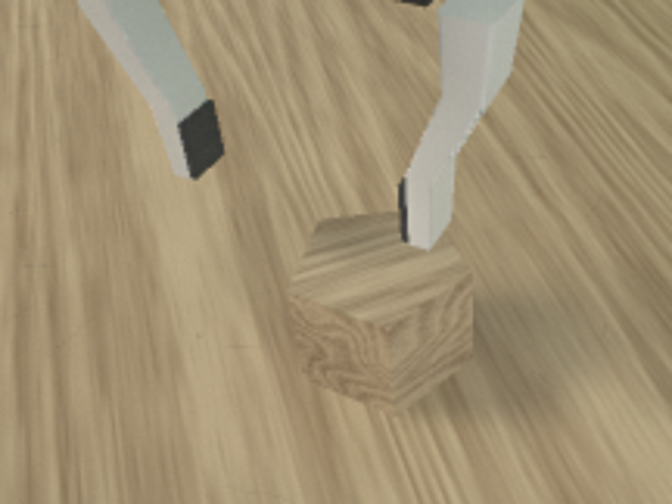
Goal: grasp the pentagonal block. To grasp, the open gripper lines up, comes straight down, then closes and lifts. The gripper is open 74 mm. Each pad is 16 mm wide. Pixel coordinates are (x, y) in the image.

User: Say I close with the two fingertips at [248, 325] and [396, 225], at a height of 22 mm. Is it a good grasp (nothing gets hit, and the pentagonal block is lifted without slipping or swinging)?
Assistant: No
